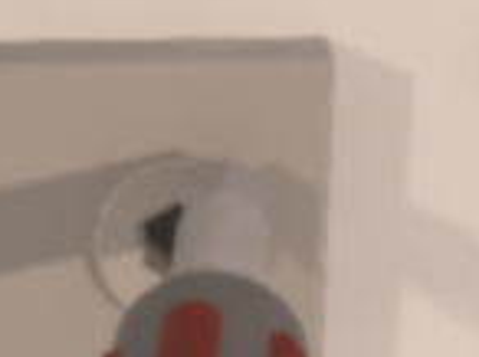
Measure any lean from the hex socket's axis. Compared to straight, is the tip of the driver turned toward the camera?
Yes
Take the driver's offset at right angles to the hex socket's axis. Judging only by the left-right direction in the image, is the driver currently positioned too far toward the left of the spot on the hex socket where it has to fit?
No
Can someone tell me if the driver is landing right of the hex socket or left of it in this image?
It's landing right of it.
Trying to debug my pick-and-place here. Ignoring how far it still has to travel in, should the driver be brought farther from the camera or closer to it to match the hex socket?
Farther
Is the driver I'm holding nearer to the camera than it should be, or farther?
It's nearer than it should be.
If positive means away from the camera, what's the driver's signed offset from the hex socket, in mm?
-5 mm
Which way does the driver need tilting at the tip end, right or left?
Left
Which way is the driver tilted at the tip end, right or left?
Right
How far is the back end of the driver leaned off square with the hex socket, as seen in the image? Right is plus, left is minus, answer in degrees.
-4°
